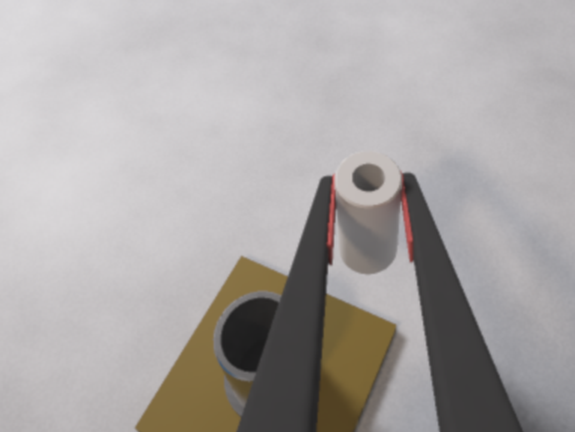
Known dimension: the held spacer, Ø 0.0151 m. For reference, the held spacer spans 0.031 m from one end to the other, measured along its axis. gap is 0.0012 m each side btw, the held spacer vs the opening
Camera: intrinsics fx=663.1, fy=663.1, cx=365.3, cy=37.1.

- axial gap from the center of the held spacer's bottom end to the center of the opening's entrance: 4 mm
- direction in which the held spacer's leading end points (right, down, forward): [0.00, 0.71, 0.70]

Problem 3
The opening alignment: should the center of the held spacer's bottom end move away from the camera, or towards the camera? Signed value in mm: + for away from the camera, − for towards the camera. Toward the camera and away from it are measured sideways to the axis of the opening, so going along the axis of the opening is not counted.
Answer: -14
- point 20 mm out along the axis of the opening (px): [244, 297]
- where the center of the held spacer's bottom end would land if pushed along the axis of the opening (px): [368, 253]
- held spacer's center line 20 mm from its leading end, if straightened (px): [366, 205]
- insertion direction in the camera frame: [0.02, 0.71, 0.71]
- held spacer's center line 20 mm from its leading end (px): [368, 204]
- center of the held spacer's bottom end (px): [368, 246]
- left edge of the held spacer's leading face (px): [339, 252]

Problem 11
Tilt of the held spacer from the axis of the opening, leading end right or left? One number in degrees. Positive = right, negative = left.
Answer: -1

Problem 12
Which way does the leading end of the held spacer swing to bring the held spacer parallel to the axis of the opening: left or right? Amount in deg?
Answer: 1° right

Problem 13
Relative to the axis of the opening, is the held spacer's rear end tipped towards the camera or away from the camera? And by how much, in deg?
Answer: 0°
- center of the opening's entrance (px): [257, 333]
